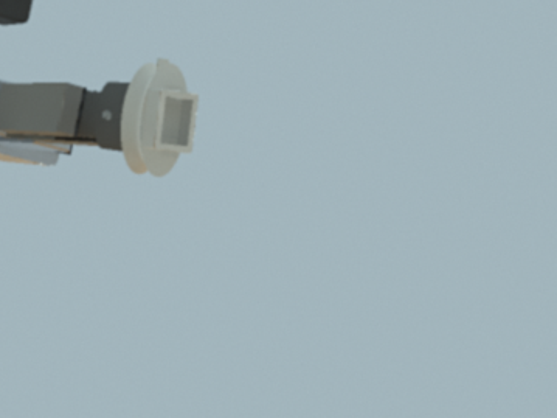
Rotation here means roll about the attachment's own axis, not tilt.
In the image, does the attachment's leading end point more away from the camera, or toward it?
Toward

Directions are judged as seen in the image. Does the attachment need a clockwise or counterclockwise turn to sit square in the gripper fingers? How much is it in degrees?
7.0 deg clockwise

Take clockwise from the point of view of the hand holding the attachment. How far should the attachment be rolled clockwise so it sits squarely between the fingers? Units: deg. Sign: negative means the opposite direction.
-7.0
